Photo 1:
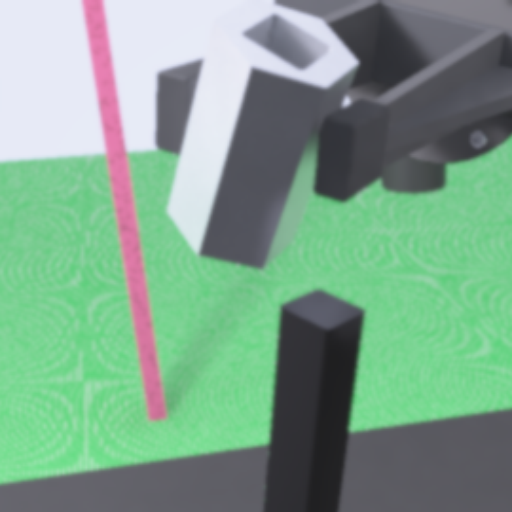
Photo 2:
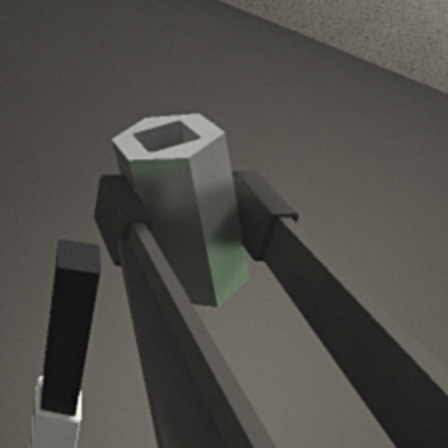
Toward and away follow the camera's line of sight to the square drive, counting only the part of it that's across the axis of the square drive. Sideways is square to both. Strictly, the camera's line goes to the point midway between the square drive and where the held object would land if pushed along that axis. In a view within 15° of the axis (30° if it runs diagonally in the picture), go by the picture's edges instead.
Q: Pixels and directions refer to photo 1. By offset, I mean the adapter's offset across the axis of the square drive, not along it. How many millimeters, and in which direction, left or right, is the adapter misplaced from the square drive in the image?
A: 19.9 mm, left
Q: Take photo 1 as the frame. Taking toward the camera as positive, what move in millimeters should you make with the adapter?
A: 24.7 mm
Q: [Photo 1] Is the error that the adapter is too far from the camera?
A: Yes
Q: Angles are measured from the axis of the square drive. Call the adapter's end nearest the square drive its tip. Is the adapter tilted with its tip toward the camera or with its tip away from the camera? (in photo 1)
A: It's tilted 15.6° with its tip away from the camera.
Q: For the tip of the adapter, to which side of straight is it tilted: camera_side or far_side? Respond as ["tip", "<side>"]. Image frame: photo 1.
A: ["tip", "far_side"]
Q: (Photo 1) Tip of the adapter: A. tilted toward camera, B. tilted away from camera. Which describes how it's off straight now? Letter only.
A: B
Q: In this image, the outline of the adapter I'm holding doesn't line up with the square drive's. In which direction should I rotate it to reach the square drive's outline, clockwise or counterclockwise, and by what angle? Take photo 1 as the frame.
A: Clockwise, 14.5°.
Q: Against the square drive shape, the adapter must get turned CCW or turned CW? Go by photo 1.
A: CW
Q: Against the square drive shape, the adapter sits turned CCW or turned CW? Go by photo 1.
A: CCW
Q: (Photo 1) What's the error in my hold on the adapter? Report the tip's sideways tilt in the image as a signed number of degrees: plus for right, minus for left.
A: -11.6°
